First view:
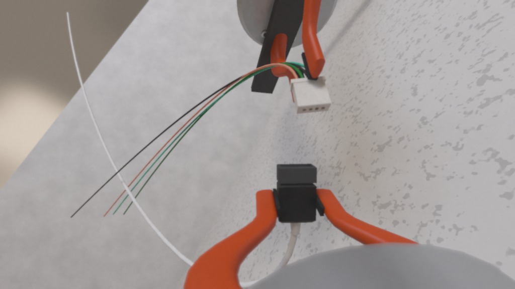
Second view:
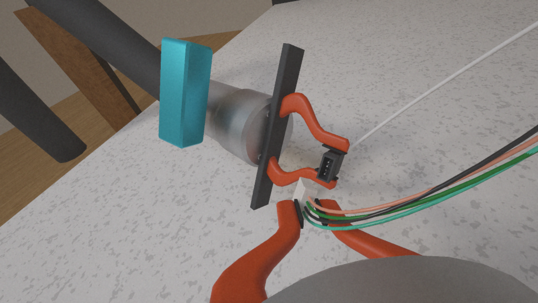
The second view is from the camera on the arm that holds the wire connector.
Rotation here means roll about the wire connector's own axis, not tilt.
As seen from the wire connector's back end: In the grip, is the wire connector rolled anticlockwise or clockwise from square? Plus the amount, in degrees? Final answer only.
16 degrees clockwise

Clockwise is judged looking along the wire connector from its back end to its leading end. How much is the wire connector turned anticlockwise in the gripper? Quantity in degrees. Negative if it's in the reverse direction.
-16

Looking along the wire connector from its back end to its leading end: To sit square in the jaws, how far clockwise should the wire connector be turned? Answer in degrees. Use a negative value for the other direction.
-16
